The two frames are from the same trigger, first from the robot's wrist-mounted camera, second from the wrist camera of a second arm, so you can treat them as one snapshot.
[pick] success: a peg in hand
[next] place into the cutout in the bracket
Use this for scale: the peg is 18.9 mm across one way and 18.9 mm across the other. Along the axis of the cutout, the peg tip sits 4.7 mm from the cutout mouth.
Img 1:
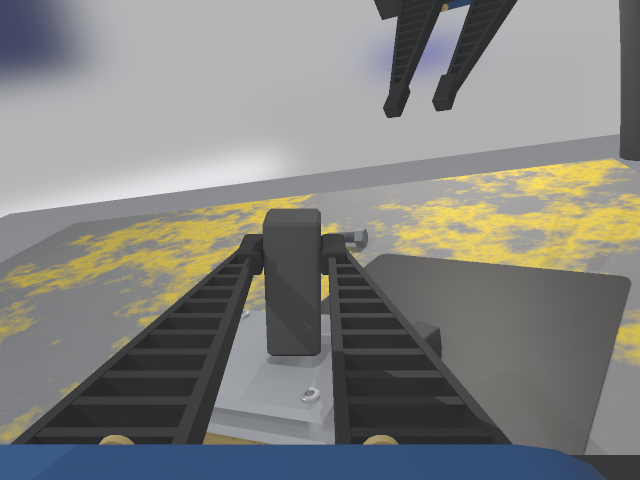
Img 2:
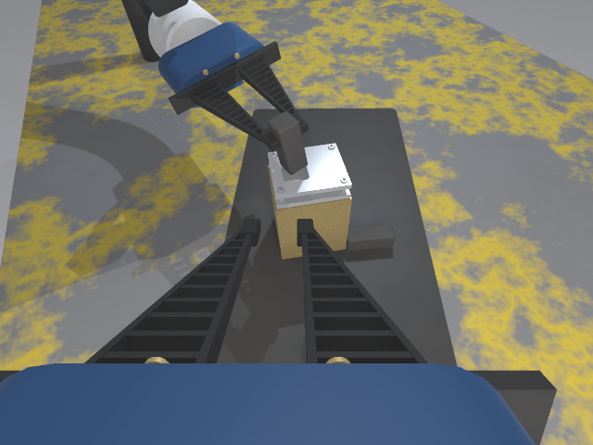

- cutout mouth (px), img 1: [302, 348]
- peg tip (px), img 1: [295, 343]
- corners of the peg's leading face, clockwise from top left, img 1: [274, 332], [317, 332], [317, 355], [270, 355]
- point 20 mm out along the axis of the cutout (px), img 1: [292, 301]
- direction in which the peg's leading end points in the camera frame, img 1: [0.00, 0.94, 0.33]
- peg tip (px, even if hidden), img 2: [294, 164]
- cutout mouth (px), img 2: [295, 172]
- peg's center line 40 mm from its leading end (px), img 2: [285, 130]
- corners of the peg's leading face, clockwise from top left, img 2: [281, 164], [296, 155], [307, 165], [291, 175]
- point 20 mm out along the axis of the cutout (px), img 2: [294, 154]
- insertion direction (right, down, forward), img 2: [0.04, 0.63, 0.77]
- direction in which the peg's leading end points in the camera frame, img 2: [0.17, 0.54, 0.82]
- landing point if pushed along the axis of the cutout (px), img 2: [294, 168]
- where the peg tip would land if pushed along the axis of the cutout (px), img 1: [297, 354]
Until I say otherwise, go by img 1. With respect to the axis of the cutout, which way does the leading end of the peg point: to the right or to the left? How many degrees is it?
left, 9.7 degrees
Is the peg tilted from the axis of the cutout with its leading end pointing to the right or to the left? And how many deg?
left, 9.7 degrees
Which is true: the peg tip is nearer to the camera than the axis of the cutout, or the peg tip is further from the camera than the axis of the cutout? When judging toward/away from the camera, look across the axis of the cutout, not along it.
nearer
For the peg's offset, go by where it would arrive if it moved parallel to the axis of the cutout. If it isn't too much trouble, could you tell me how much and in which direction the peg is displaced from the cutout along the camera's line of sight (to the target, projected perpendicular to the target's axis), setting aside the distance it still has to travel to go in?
3 mm toward the camera
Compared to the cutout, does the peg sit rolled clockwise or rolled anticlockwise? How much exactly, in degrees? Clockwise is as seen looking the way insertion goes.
anticlockwise, 23.2 degrees
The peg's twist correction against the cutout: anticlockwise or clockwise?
The twist correction is clockwise.
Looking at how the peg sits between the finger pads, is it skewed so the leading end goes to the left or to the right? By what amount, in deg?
0.0 degrees
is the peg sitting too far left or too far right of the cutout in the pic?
too far left
